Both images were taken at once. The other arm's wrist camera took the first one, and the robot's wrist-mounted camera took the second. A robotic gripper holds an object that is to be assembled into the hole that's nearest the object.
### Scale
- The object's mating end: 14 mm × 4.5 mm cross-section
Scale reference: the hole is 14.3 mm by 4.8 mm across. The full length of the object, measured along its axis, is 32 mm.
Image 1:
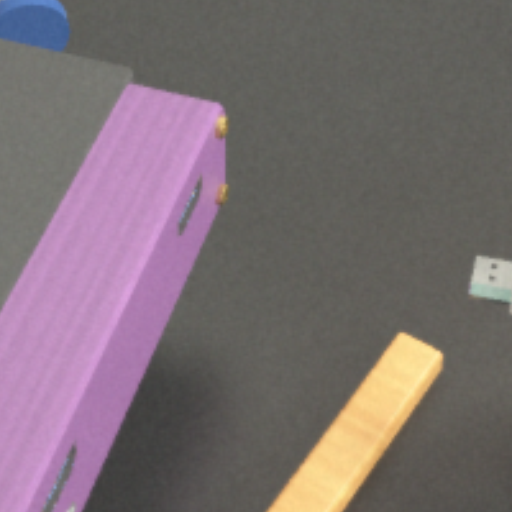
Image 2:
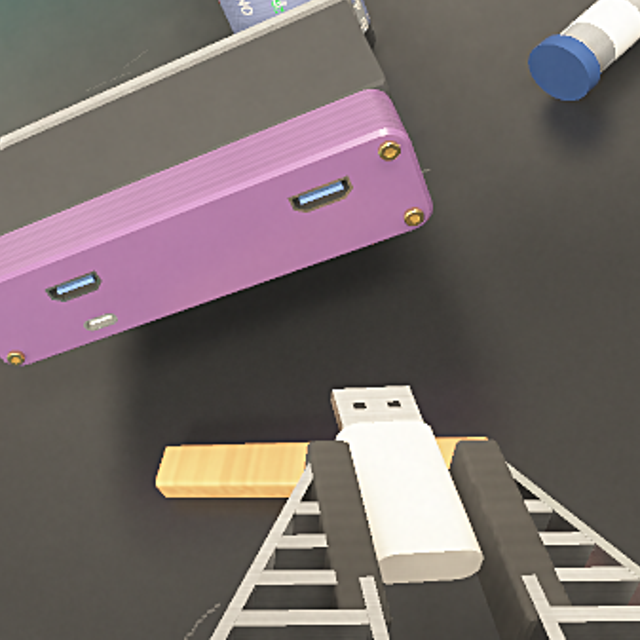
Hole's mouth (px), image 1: [190, 207]
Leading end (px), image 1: [471, 278]
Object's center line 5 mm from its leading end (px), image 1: [494, 282]
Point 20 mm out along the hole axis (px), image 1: [279, 228]
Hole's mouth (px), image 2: [321, 196]
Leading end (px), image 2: [368, 395]
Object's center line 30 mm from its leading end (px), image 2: [422, 550]
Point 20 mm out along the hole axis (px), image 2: [334, 246]
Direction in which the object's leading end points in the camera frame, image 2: [-0.07, -0.55, 0.84]
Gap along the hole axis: 62.1 mm
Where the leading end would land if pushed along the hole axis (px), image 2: [319, 199]
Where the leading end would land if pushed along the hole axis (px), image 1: [188, 211]

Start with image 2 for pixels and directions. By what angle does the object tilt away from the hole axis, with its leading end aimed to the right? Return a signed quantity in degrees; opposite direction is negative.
-4

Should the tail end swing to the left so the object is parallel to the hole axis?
Yes

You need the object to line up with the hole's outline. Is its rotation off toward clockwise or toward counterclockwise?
It's off toward clockwise.

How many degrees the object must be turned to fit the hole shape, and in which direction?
26° counterclockwise

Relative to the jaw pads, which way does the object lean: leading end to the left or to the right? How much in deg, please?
Left, 3°

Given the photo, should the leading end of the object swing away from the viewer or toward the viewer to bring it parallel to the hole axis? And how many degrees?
Toward, 1°

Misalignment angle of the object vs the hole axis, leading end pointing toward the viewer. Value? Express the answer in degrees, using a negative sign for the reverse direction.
-1

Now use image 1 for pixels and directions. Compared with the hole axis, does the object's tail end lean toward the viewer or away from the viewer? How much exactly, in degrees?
Away, 2°
